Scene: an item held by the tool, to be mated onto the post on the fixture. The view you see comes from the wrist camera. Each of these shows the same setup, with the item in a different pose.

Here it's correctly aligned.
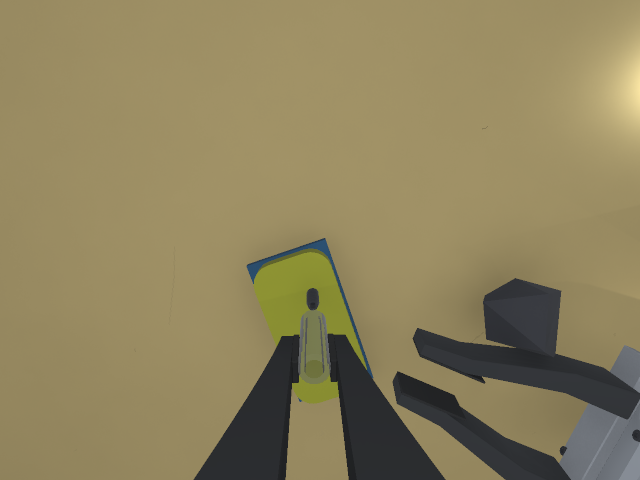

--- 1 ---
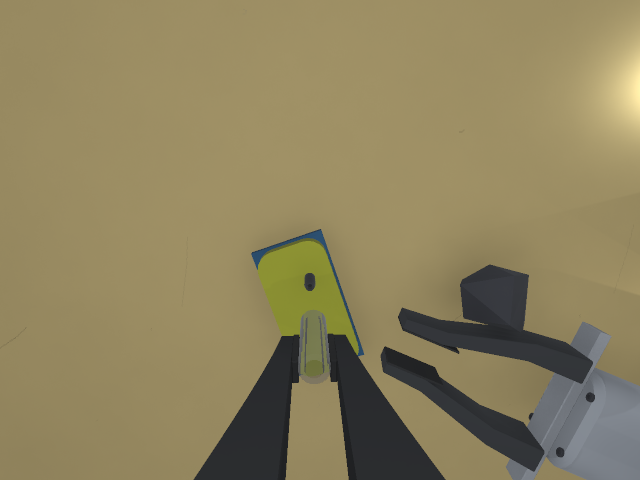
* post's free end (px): x=309, y=286

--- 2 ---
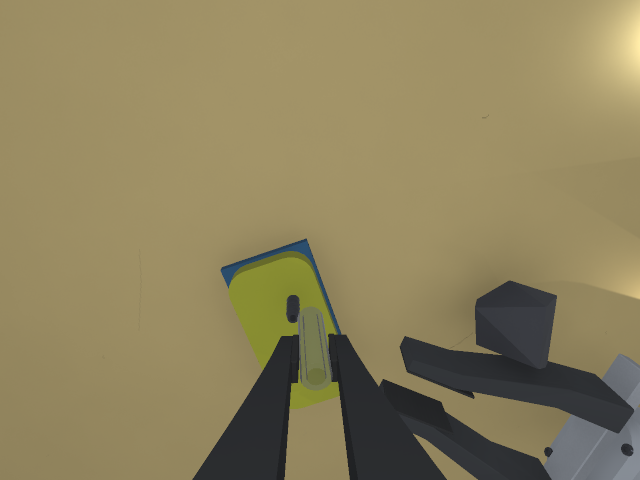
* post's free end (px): x=293, y=318

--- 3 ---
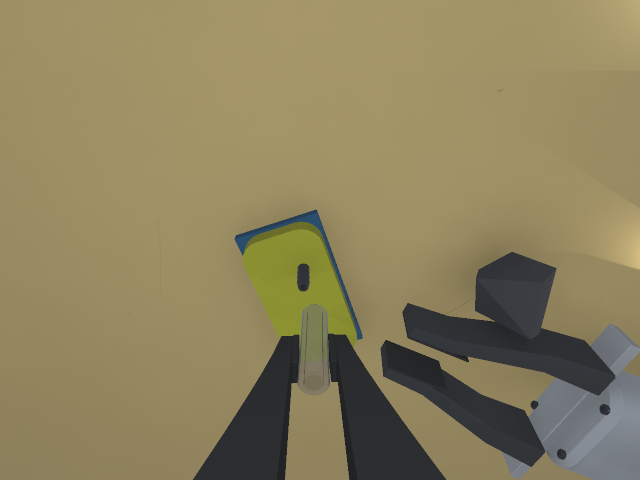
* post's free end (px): x=303, y=287
